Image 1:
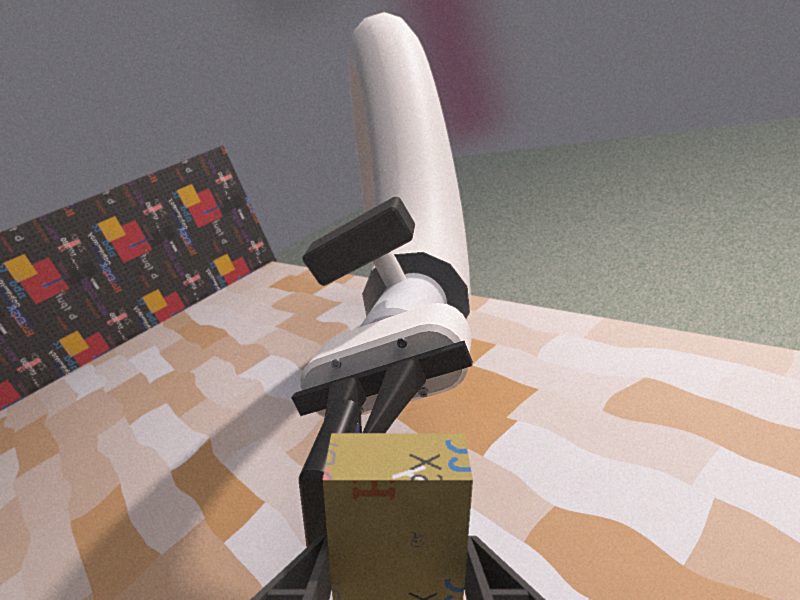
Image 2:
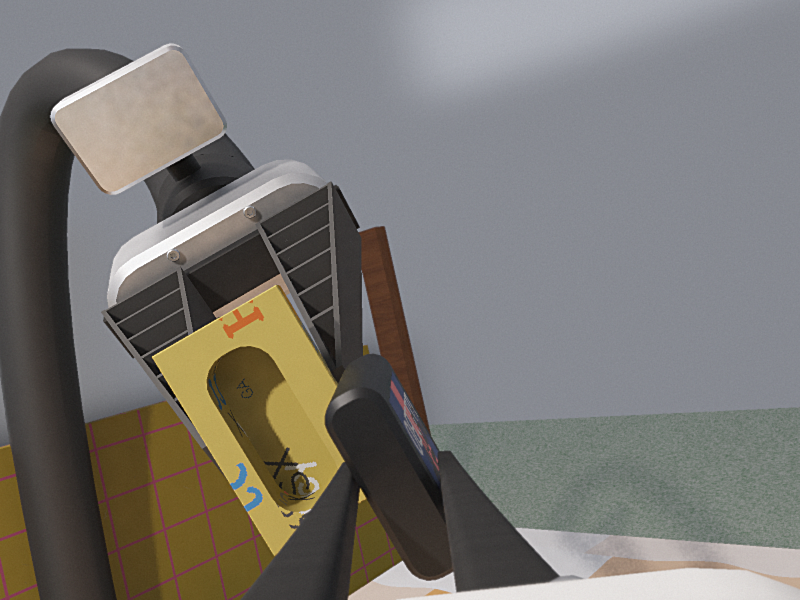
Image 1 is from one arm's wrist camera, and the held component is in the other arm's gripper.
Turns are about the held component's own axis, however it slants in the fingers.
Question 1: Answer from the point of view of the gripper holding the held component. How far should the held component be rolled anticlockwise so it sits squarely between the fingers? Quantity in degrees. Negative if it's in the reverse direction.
-23.0
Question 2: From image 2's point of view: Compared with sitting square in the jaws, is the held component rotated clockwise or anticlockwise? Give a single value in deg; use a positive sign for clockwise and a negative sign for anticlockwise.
-23.0
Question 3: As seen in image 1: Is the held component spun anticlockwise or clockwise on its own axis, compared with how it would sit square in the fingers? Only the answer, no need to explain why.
Clockwise
